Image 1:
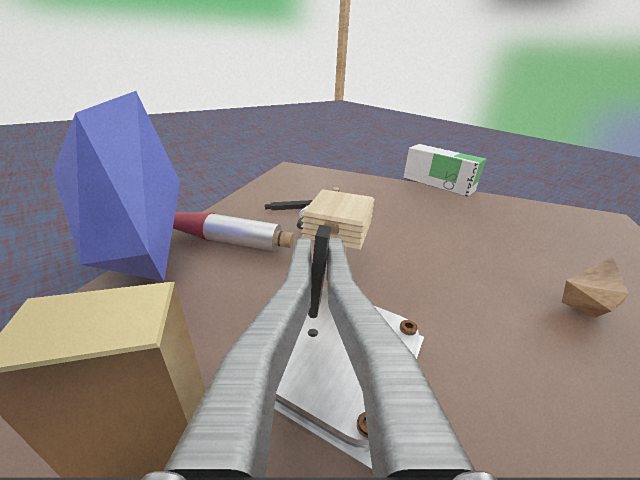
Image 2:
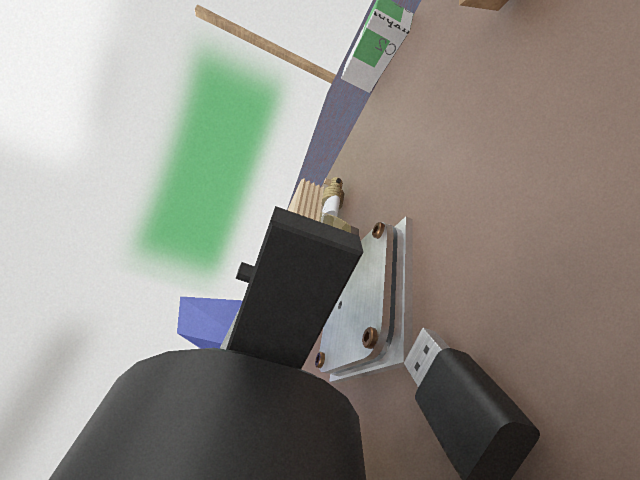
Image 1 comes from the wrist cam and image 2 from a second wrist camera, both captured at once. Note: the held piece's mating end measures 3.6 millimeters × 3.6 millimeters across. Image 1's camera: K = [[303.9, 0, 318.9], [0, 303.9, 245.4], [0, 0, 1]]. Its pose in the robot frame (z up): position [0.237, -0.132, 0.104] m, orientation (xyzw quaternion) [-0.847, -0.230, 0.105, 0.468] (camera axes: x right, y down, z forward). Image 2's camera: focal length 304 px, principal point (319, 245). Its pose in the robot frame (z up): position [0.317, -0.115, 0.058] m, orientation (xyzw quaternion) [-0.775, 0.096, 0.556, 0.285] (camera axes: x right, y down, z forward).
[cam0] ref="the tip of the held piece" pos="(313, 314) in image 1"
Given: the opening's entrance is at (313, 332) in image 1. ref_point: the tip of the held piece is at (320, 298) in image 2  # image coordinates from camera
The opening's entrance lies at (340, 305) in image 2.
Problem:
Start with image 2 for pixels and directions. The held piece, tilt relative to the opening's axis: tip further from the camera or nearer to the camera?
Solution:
Further
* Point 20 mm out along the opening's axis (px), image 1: (314, 294)
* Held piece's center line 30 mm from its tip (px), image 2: (256, 276)
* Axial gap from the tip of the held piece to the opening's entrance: 9.4 mm
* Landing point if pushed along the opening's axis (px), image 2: (339, 304)
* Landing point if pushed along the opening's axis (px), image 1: (312, 331)
